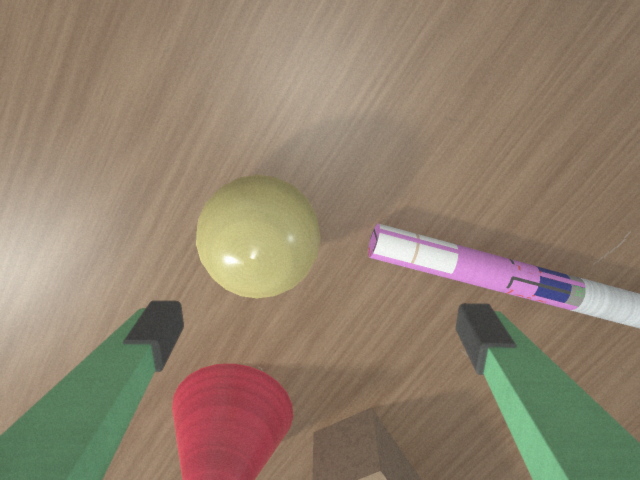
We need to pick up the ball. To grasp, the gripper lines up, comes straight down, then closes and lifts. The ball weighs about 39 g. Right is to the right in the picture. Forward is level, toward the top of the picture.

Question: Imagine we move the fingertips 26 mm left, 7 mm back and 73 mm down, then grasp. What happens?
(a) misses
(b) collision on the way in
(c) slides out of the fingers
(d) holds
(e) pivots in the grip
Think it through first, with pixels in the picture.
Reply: Open fingertips: (172, 231) and (339, 232)
Their height above the table: 28 mm
Way in: clear.
The fingers overlap it by 22 mm from their tips.
Width at the pads: 49 mm
Once gripped, the pads press on it about 15° from head-on.
Weight: about 39 g
Center of mass: (259, 236), 3 mm horizontally from the middle of where it's gripped
The pads can hold that.
Answer: d

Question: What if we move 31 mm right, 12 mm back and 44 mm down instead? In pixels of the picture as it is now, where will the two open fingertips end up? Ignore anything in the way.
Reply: (314, 275) and (507, 277)

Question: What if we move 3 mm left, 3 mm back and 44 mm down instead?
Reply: (212, 250) and (410, 252)

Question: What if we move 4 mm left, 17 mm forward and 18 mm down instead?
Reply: (180, 221) and (430, 223)
